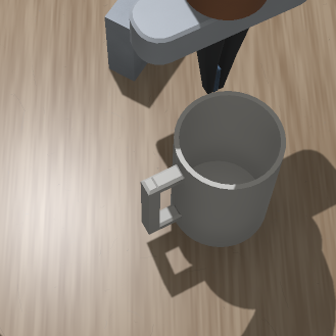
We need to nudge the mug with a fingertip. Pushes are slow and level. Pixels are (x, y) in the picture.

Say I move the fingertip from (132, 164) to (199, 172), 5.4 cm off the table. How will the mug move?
It slides along with almost no turn.
